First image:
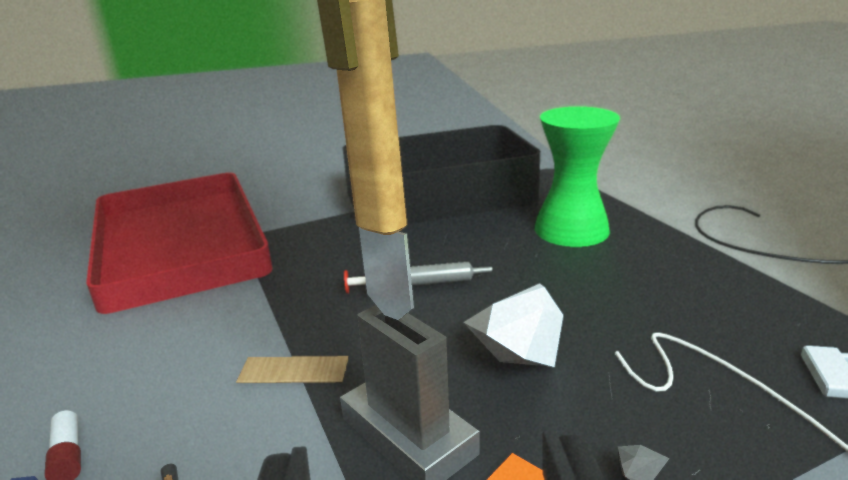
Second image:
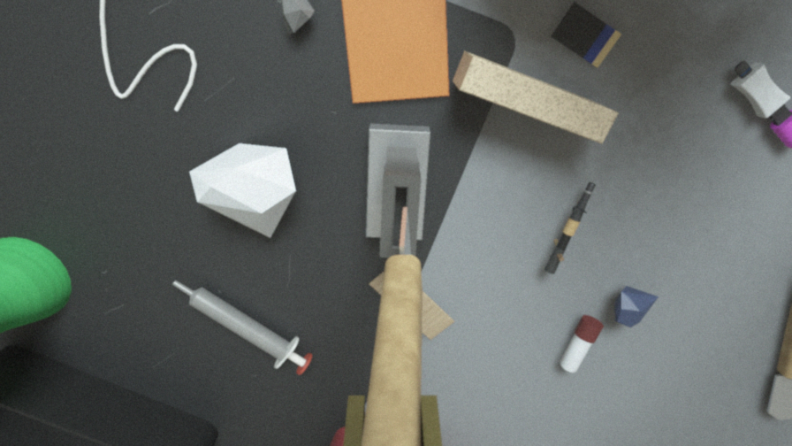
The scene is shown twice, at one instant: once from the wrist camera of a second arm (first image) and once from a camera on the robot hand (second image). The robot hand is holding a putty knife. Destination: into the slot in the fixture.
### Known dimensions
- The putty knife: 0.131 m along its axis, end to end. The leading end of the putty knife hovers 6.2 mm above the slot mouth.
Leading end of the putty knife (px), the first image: [391, 317]
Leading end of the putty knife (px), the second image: [407, 225]
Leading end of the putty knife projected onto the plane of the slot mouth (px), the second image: [407, 220]

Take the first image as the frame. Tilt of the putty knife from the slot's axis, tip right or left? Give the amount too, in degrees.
1 deg right

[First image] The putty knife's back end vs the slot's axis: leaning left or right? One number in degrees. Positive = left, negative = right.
1

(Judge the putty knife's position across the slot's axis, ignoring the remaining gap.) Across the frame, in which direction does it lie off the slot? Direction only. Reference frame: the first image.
left

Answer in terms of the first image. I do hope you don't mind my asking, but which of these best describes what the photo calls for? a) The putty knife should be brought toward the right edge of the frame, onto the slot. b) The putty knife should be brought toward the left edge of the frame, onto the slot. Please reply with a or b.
a

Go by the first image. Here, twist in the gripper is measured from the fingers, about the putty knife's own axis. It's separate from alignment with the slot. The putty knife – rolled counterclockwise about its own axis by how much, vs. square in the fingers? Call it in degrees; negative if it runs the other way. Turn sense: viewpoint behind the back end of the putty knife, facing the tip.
5

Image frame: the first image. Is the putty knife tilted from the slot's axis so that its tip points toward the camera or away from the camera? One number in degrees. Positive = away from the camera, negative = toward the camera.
-6
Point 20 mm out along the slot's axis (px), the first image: [397, 287]
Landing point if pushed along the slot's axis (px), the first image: [392, 328]
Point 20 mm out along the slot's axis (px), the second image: [399, 235]

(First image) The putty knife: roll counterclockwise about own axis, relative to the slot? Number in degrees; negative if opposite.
7

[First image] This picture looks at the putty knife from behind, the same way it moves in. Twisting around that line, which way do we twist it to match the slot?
Clockwise.
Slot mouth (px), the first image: [400, 325]
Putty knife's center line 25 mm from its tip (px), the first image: [385, 264]
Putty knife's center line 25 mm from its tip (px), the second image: [405, 253]

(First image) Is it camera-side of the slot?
Yes.

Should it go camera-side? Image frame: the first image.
No.
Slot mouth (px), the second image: [399, 218]

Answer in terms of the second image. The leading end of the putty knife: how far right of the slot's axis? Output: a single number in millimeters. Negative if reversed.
3.8
